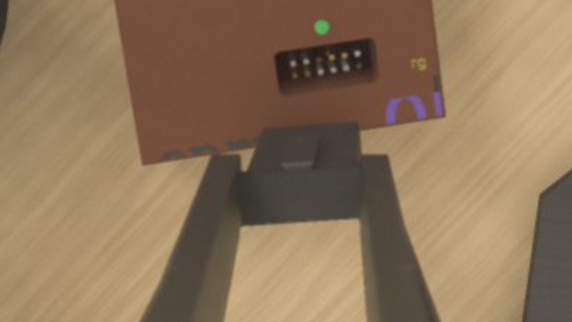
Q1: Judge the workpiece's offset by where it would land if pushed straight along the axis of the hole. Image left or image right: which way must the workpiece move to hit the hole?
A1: Image right
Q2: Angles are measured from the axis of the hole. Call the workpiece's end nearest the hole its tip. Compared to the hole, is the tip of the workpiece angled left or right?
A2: Right.
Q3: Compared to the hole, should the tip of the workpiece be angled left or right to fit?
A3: Left.
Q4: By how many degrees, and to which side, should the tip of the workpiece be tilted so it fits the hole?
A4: 8° to the left
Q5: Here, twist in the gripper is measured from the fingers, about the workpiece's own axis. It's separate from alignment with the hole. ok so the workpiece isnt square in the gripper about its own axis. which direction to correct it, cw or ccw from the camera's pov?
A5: cw
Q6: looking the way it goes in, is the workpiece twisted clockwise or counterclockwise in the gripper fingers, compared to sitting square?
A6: counterclockwise
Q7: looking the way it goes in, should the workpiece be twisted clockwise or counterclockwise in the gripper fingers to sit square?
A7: clockwise
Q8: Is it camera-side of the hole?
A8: No.
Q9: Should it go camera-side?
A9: Yes.
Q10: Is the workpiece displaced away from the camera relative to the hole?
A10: Yes
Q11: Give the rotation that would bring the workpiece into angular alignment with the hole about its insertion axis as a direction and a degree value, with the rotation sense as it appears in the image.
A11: anticlockwise 2 deg
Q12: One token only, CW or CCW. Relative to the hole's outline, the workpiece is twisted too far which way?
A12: CW
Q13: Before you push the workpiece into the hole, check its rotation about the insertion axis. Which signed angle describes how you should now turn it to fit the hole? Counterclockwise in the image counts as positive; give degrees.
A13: +2°
